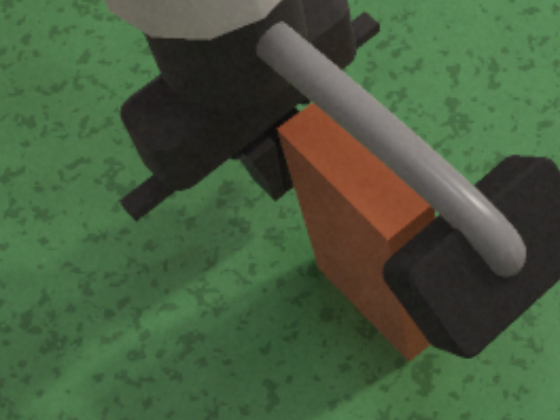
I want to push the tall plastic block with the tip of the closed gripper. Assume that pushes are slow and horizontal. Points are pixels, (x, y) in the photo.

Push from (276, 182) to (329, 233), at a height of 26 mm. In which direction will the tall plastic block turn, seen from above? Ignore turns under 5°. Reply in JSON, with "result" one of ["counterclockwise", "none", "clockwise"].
{"result": "none"}
